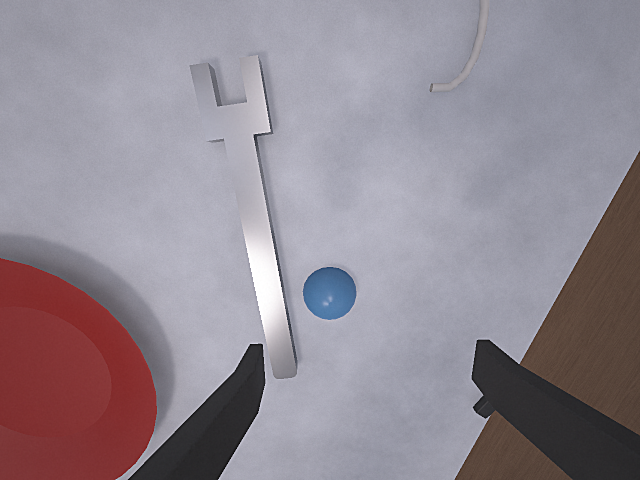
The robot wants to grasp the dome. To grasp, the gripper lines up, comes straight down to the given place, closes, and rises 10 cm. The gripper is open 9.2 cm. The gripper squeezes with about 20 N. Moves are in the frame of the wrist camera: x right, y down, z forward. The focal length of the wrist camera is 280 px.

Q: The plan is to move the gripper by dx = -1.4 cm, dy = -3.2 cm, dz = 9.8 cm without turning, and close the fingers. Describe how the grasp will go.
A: The fingers miss it, and close on air.

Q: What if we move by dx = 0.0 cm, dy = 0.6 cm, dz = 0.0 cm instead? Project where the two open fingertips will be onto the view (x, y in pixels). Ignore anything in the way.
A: [264, 378] and [473, 374]

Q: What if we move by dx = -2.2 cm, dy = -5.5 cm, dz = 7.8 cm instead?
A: [255, 239] and [384, 237]
